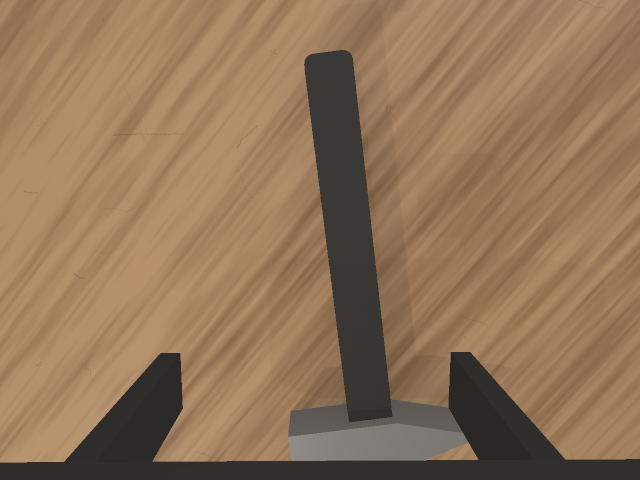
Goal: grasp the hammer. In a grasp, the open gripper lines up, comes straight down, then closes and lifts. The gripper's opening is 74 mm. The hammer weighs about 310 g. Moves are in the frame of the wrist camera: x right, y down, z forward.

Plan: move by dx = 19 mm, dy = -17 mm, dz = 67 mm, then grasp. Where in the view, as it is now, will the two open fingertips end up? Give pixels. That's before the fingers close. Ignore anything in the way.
(275, 291) and (448, 291)

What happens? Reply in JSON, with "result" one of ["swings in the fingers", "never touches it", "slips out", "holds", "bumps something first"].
{"result": "never touches it"}
